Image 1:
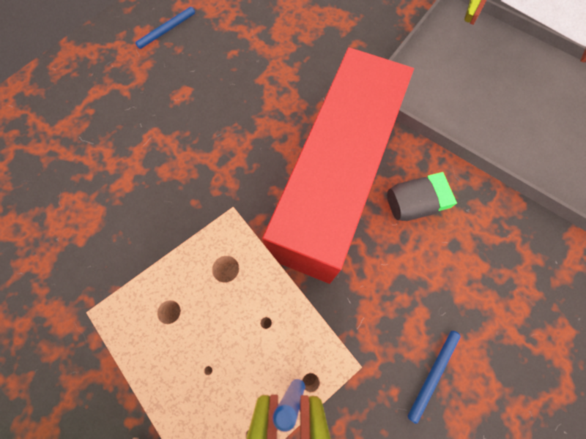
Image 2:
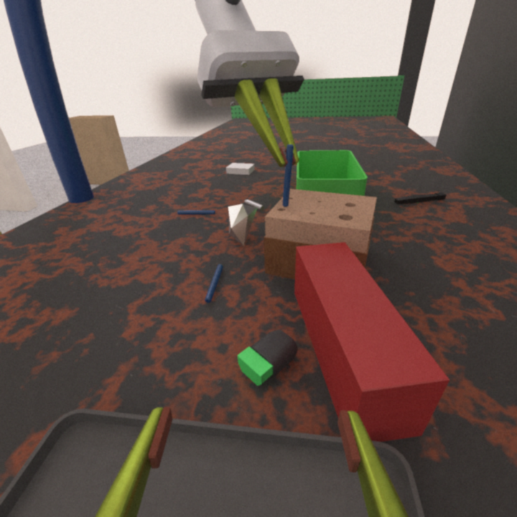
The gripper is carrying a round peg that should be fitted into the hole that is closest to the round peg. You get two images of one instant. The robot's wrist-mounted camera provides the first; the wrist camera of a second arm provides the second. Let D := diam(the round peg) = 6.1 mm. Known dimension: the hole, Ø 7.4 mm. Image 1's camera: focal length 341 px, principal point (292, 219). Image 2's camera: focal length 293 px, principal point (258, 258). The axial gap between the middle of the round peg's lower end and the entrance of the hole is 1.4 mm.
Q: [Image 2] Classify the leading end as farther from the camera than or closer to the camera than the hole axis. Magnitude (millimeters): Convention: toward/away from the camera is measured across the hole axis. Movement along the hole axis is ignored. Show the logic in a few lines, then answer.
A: Leading end at (285, 206), hole at (281, 209)
Gap along the axis ≈ 1.4 mm
Pushed straight in, it lands at (285, 207)
Its miss has a component of 1.7 px farther from the camera
Scale that way ≈ 0.4 px/mm
Offset = 1.7 / 0.4 = 4.2 mm
=> farther, 4.2 mm
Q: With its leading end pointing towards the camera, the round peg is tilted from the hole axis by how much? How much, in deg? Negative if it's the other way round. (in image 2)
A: 2
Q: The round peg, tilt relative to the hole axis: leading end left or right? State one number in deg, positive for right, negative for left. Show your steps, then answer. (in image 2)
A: Leading end at (285, 206)
50 mm back along its center line: (289, 152)
If it were straight, that would be at (286, 153)
The difference has a component of 3.7 px right
At about 1.13 px/mm, that's 3.7 / 1.13 = 3.3 mm
Its tail end leans asin(3.3 / 50) = 4° that way, so its leading end points left
=> -4
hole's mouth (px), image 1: (310, 382)
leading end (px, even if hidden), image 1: (297, 386)
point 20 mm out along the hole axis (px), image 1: (313, 390)
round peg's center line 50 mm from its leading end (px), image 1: (286, 413)
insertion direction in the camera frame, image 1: [-0.01, 0.32, 0.95]
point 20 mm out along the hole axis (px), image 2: (281, 189)
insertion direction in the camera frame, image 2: [0.04, 0.84, 0.54]
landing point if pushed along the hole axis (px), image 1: (297, 386)
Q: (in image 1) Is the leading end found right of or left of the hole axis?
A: left
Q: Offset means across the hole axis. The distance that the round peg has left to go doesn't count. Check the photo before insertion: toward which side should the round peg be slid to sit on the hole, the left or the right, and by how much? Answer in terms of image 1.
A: The right, 5.5 mm
